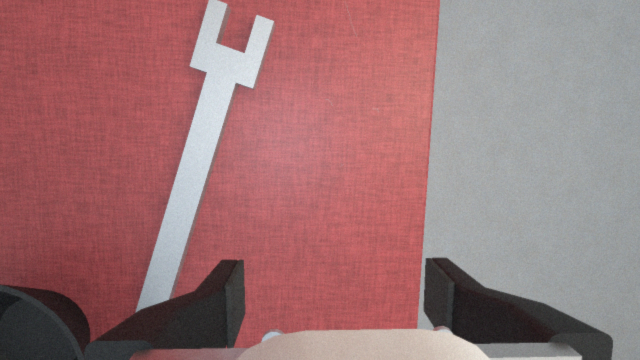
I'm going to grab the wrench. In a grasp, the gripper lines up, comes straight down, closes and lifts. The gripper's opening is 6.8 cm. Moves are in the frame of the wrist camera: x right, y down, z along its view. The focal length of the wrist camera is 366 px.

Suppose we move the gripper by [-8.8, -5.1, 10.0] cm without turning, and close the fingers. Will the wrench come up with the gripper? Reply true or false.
true

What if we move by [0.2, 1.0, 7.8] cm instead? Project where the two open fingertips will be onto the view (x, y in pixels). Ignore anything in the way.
[275, 264] and [389, 263]

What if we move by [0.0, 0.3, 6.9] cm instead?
[270, 256] and [389, 255]
